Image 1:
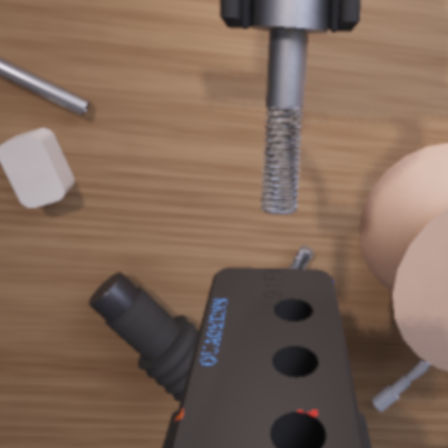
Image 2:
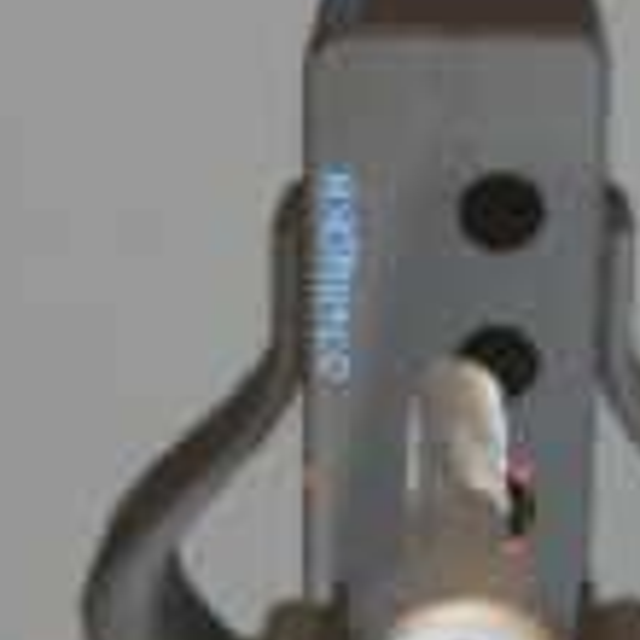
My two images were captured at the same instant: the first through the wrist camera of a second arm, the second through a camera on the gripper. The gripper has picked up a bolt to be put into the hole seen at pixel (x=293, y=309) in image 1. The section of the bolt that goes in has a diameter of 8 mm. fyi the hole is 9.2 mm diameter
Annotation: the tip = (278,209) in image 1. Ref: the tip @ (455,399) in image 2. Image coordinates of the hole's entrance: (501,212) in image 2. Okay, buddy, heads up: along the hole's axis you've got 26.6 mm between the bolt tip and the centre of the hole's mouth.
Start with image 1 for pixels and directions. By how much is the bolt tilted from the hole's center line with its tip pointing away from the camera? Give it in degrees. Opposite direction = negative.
-6

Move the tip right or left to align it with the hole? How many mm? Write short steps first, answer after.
Tip at (278,209), hole at (293,309)
Gap along the axis ≈ 26.6 mm
Pushed straight in, it lands at (274,321)
Its miss has a component of 18.2 px left
Scale that way ≈ 4.41 px/mm
Offset = 18.2 / 4.41 = 4.1 mm
Final answer: Right, 4.1 mm

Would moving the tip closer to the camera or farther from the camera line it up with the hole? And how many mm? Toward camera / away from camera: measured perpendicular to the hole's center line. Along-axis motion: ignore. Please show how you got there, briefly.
Image 1: tip at (278,209), hole at (293,309)
Image 2: tip at (455,399), hole at (501,212)
Let g be the gap along the axis, d the offset away from image 1's camera, and s the offset to the right in image 1
s ≈ -4.1 mm
In image 1 it looks 19.6 mm out along the axis: 0.84 g + 0.55 d + 0.01 s = 19.6
In image 2 it looks 15.9 mm out along the axis: 0.45 g - 0.89 d + 0.07 s = 15.9
Solving: g = 26.5 mm, d = -4.8 mm
Final answer: Farther, 4.8 mm

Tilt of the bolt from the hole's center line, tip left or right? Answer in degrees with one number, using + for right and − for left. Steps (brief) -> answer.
Tip at (278,209)
30 mm back along its center line: (287,62)
If it were straight, that would be at (283,62)
The difference has a component of 3.1 px right
At about 5.16 px/mm, that's 3.1 / 5.16 = 0.6 mm
Its rear end leans asin(0.6 / 30) = 1° that way, so its tip points left
Final answer: -1
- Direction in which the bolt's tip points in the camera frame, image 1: [-0.06, 0.98, 0.16]
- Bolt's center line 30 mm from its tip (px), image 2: (460,599)
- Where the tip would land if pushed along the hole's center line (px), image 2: (459,253)

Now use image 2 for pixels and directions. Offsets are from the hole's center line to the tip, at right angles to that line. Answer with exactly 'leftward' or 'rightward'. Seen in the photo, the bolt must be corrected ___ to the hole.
rightward
